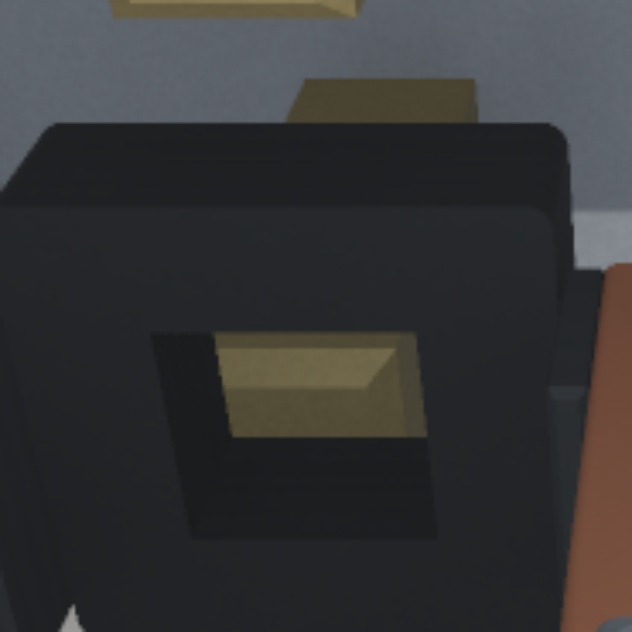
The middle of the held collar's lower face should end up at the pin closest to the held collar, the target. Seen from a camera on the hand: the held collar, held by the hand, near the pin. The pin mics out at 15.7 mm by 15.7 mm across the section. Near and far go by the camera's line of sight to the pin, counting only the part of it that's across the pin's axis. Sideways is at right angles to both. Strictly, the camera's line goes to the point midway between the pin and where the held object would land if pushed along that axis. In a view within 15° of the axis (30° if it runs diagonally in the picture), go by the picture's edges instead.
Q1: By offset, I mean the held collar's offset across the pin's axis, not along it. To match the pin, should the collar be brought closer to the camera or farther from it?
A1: Farther
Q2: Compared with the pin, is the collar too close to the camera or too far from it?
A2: Too close
